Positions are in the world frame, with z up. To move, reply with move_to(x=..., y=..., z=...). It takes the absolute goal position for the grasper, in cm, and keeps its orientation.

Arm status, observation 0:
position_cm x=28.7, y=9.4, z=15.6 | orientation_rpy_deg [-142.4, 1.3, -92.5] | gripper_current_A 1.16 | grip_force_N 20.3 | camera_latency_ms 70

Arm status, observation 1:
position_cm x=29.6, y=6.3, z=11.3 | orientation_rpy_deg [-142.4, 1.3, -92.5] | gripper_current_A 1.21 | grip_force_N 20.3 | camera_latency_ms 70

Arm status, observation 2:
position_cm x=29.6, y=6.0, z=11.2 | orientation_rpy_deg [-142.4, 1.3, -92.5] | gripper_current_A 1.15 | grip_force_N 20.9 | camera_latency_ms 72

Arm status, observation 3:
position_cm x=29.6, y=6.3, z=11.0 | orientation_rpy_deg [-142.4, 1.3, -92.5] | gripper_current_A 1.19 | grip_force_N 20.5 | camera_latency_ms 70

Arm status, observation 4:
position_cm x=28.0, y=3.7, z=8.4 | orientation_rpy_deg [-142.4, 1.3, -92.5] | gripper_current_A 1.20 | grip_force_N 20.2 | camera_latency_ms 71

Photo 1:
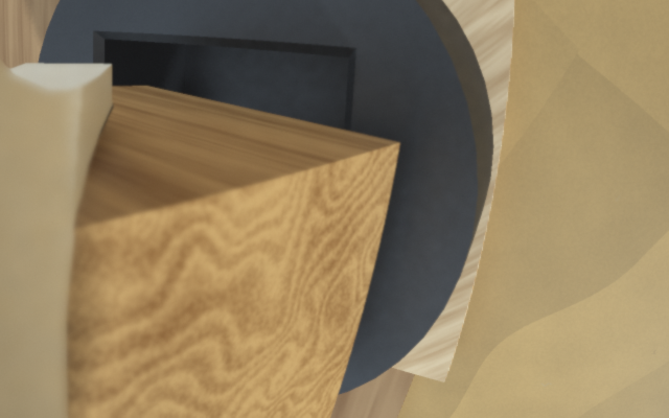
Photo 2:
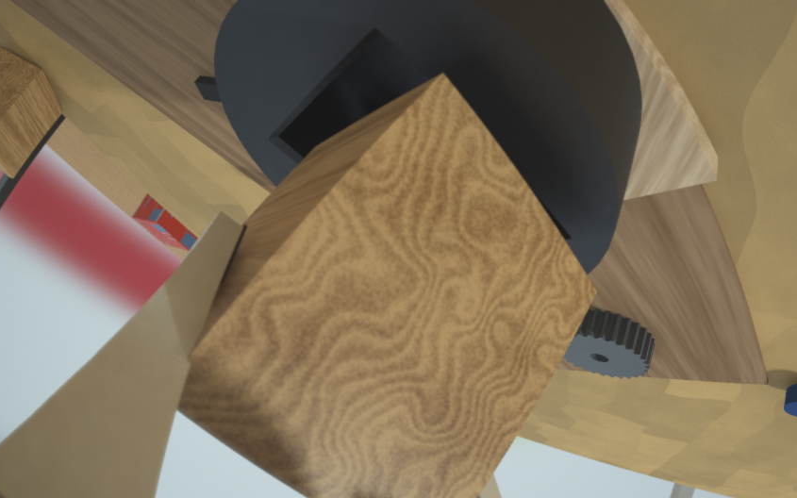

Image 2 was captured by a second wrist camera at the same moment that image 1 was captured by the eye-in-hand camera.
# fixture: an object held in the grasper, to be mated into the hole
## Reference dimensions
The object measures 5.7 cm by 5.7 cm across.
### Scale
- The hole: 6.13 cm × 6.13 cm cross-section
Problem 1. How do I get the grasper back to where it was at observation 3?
move_to(x=29.6, y=6.3, z=11.0)

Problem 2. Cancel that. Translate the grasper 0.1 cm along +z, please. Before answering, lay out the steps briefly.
Now at x=28.0, y=3.7, z=8.4
Move by x=0.0, y=0.0, z=0.1
x: 28.0 + 0.0 = 28.0
y: 3.7 + 0.0 = 3.7
z: 8.4 + 0.1 = 8.5
=> move_to(x=28.0, y=3.7, z=8.5)
